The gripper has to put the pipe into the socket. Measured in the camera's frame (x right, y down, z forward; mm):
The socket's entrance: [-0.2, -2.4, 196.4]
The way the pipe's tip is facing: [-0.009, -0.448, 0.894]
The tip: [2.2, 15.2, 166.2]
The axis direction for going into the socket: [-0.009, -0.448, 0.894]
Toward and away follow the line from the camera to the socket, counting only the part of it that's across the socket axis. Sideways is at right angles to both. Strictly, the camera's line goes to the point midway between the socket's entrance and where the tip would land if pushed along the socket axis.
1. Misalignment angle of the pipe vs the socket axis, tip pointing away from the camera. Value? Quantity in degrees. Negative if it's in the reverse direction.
0

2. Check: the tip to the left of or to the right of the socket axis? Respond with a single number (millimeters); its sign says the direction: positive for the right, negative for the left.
2.0

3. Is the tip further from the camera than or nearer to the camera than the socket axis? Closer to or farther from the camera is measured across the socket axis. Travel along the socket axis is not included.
Further
